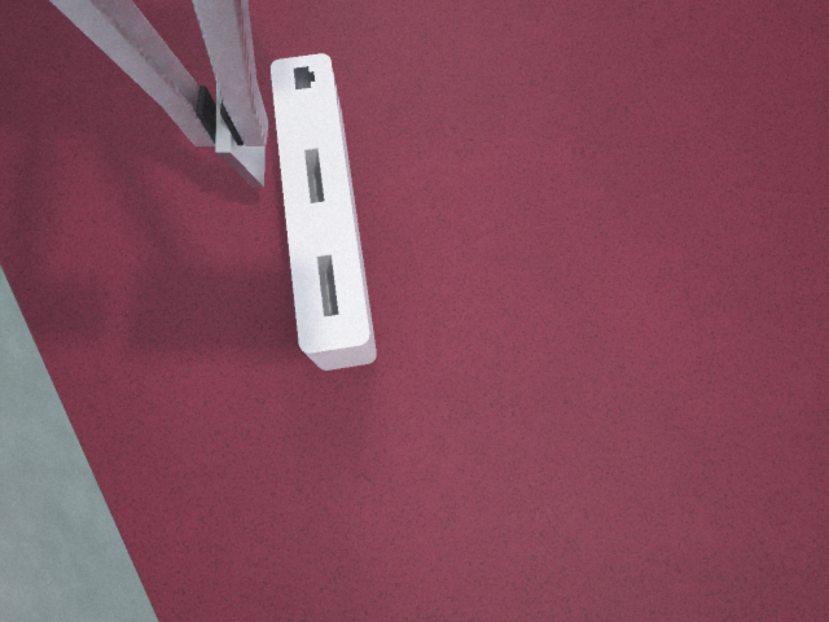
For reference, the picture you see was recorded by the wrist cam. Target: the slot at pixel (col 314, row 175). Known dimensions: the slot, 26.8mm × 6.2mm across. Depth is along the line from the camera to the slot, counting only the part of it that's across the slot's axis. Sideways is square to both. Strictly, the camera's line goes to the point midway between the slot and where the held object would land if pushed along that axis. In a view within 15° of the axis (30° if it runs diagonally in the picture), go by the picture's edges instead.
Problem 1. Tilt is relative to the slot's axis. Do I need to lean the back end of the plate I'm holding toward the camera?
No.
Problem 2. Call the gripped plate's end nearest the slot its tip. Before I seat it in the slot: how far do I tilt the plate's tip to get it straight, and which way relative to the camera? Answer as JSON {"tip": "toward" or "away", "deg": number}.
{"tip": "toward", "deg": 17}
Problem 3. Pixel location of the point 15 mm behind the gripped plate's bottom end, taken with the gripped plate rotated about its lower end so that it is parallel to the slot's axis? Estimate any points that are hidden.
(248, 136)
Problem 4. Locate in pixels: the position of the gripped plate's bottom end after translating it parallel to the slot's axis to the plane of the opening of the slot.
(264, 168)
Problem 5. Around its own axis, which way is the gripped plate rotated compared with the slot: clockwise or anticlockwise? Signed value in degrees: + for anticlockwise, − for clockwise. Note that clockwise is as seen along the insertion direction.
-9
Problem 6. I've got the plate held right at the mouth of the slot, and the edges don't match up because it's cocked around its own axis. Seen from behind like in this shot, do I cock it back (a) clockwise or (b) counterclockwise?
b
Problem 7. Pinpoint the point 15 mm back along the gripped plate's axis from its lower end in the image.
(250, 147)
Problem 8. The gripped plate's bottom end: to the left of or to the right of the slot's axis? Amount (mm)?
left, 19 mm
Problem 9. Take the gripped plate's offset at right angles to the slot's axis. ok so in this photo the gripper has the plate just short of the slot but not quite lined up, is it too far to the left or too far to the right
too far to the left
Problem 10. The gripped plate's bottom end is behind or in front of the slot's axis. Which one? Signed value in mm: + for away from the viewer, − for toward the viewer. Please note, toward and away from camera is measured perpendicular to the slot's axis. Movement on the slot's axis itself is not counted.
12
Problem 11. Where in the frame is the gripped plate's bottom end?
(258, 157)
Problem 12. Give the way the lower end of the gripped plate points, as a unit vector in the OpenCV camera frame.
[-0.07, -0.01, 1.00]
